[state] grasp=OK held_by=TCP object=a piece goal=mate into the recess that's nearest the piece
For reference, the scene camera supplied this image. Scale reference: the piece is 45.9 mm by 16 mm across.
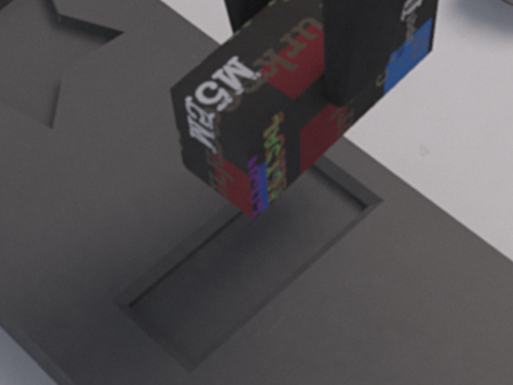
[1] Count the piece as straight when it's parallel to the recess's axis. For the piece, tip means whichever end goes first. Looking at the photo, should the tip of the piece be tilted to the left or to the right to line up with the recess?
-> To the left.
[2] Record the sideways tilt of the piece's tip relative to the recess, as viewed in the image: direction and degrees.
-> Right, 2°
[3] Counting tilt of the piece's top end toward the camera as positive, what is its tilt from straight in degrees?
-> 2°
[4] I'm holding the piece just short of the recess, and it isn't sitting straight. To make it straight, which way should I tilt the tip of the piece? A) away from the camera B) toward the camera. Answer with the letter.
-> B
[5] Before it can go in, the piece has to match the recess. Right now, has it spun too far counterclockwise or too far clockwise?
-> counterclockwise
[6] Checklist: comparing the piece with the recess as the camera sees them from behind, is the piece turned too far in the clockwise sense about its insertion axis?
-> No
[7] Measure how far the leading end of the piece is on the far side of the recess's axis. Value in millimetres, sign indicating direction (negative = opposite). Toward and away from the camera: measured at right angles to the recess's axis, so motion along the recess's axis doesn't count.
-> +11.4
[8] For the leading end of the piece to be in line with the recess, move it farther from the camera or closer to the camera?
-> closer
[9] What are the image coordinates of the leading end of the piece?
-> (310, 108)
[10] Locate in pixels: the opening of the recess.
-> (250, 249)
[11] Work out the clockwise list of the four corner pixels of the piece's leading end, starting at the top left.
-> (183, 167), (361, 7), (432, 51), (253, 220)
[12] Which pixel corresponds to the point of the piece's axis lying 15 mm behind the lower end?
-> (310, 50)
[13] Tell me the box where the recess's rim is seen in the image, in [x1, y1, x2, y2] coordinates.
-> [126, 151, 369, 359]
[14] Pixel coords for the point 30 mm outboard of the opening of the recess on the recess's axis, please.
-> (246, 151)
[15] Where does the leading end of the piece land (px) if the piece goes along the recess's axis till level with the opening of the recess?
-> (307, 198)
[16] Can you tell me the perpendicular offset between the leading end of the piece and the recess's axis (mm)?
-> 15.6
